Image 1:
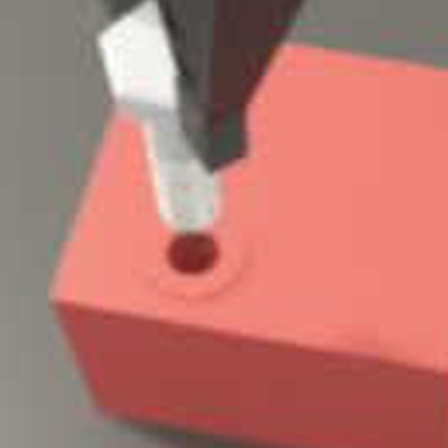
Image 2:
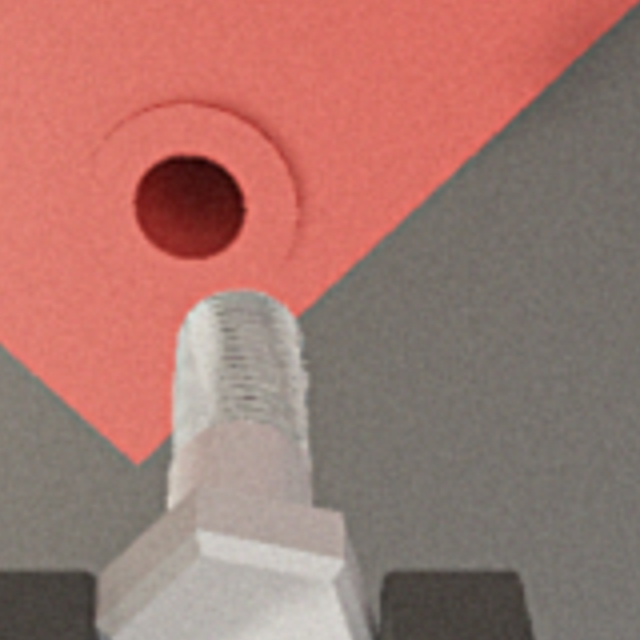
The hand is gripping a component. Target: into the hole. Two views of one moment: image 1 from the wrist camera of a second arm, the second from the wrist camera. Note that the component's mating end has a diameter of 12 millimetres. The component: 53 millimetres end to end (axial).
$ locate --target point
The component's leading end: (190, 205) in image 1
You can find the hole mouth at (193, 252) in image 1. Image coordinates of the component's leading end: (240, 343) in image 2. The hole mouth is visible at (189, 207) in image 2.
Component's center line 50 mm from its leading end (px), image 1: (166, 58)
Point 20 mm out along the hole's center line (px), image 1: (180, 198)
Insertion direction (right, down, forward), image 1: [0.01, 0.39, 0.92]
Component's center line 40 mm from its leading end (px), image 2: (240, 568)
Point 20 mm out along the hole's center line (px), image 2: (157, 280)
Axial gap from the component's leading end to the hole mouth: 30 mm
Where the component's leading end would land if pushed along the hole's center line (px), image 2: (280, 224)
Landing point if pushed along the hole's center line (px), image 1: (208, 287)
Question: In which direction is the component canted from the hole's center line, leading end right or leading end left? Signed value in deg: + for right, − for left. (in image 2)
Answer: -8
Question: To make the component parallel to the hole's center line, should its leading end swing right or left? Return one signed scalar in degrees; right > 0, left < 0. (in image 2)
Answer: 8
